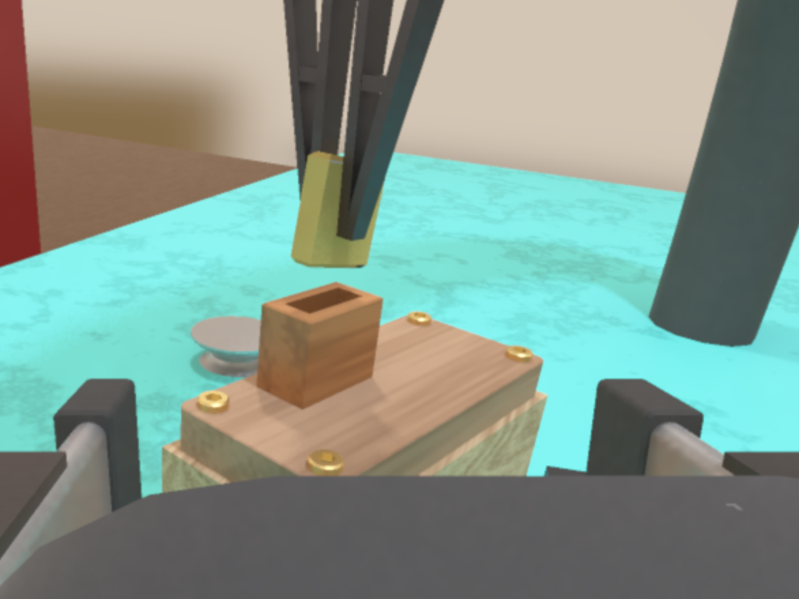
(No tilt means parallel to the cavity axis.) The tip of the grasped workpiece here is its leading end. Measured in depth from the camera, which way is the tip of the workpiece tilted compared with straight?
Toward the camera

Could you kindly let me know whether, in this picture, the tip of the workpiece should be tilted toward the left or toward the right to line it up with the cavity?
The tip should be tilted toward the right.

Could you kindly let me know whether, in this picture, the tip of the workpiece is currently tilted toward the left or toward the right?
The tip is tilted toward the left.
